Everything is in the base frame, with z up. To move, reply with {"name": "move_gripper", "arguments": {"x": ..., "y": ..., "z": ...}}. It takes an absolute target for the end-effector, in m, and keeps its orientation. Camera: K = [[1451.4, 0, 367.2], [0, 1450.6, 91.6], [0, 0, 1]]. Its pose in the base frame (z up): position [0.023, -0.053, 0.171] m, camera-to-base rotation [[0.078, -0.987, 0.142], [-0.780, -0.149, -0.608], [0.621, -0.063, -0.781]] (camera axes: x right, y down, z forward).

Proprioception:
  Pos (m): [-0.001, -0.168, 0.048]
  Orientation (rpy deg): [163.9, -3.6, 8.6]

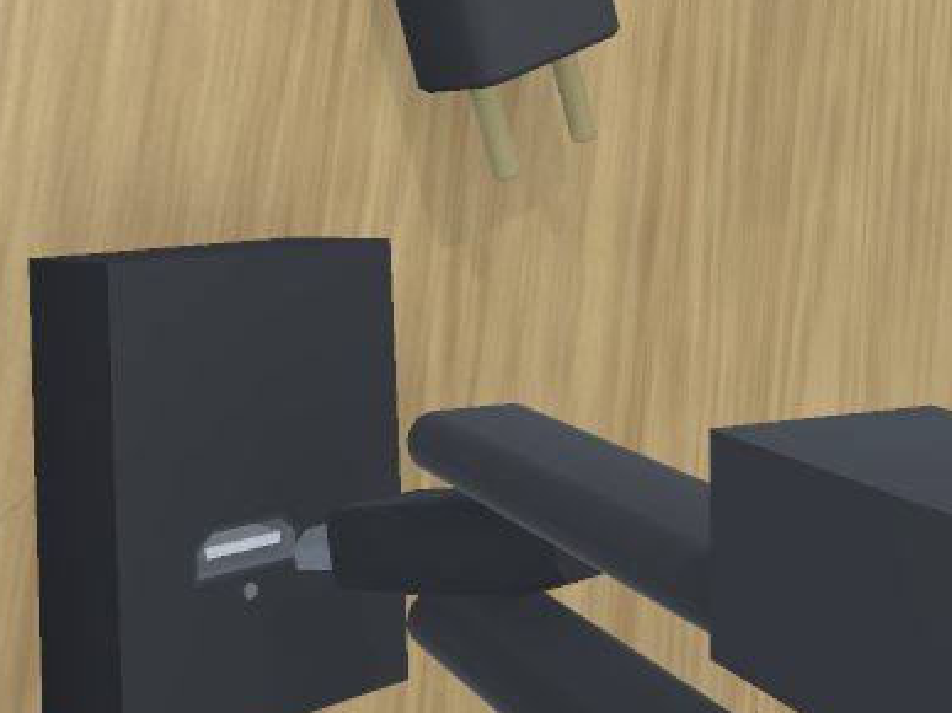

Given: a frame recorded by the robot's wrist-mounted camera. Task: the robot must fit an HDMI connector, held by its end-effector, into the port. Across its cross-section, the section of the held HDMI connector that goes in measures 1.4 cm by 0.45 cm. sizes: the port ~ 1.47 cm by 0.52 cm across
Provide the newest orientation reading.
[163.9, -3.6, 8.6]
